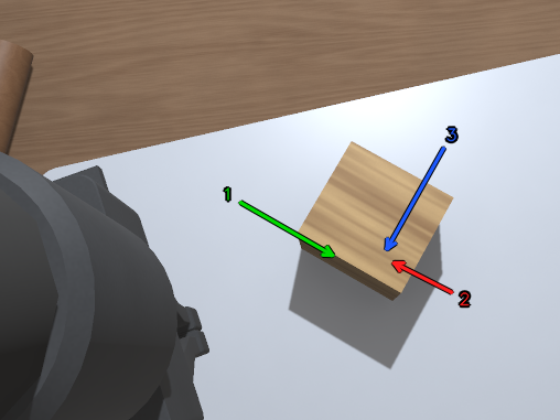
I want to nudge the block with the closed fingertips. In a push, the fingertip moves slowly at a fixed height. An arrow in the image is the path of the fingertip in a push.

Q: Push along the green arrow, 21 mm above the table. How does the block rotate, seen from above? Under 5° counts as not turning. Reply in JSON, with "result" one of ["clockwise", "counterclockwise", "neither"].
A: {"result": "counterclockwise"}
